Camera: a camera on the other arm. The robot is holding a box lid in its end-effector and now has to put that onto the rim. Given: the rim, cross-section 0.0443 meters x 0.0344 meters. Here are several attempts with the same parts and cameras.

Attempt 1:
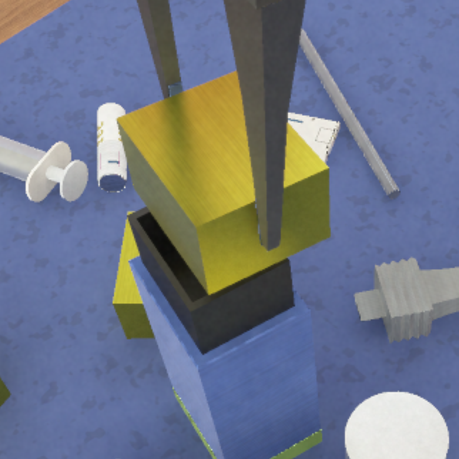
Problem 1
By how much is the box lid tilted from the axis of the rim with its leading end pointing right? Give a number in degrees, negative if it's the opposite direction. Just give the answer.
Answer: -2

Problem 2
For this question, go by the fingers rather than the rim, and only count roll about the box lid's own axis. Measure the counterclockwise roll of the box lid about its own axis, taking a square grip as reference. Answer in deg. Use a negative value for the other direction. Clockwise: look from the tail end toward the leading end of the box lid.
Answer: 0

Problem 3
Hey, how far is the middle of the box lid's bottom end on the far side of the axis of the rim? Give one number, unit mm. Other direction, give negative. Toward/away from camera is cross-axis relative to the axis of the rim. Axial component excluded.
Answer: 0

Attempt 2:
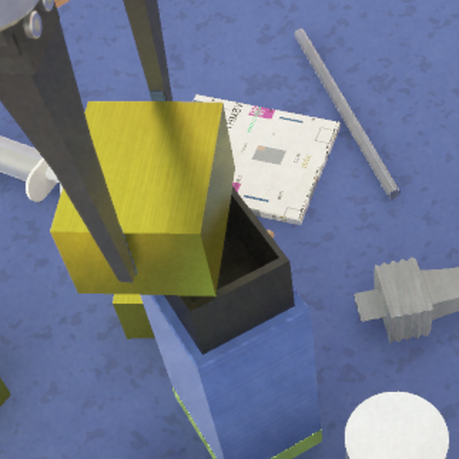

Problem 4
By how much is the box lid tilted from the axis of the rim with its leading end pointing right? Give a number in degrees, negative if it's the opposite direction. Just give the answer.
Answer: 0

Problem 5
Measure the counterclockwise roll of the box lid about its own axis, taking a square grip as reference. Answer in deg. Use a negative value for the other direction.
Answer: +3

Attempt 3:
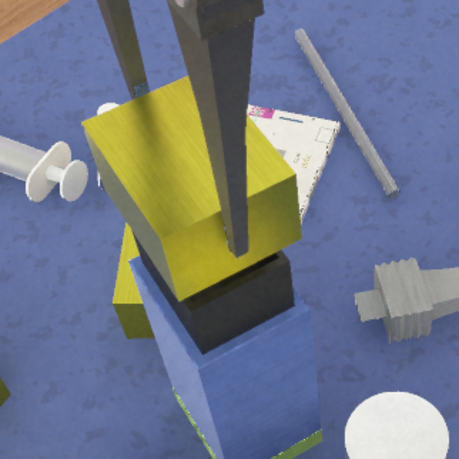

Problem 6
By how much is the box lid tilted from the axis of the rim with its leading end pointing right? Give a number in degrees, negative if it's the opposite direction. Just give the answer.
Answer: 0

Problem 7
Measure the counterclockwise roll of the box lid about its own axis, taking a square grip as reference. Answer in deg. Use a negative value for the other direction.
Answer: 0

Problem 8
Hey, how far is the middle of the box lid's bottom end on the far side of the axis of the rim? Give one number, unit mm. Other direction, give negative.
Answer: 0

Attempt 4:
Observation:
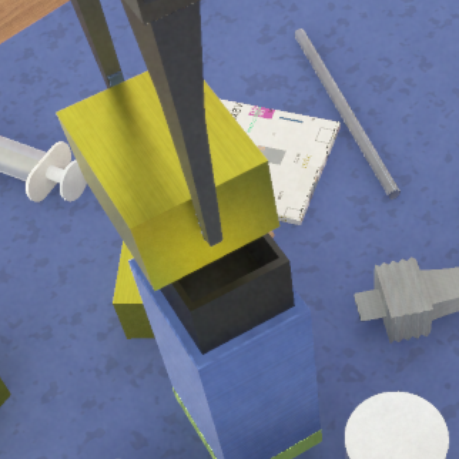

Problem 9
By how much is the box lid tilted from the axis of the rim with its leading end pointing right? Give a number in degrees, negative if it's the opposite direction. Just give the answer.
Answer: +2

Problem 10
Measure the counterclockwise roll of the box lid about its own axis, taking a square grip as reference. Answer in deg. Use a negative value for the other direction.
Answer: 0

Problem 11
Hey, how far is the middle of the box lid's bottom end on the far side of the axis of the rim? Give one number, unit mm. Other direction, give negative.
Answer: +3

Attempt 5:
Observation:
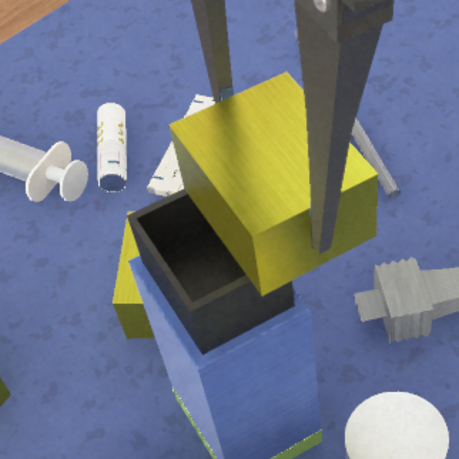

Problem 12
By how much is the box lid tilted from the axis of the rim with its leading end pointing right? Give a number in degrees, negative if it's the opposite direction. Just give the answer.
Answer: 0

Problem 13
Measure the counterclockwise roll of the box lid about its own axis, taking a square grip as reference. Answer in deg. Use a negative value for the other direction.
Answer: 0

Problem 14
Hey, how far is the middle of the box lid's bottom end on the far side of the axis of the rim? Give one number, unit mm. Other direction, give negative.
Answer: +4

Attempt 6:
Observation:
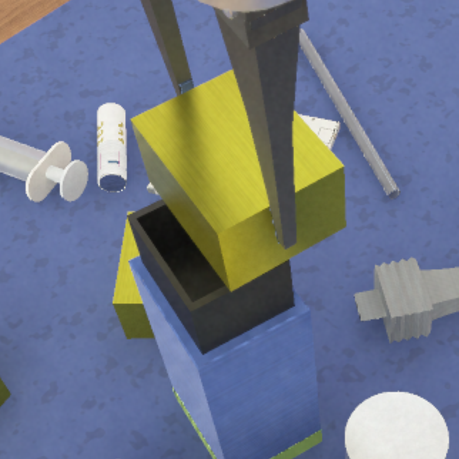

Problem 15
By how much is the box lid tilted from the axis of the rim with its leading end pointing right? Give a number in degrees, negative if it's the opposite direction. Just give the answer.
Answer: +1

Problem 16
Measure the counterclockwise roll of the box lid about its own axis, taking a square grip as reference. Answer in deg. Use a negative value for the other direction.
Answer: +2

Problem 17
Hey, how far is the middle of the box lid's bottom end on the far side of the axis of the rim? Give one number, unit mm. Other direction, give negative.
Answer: +5
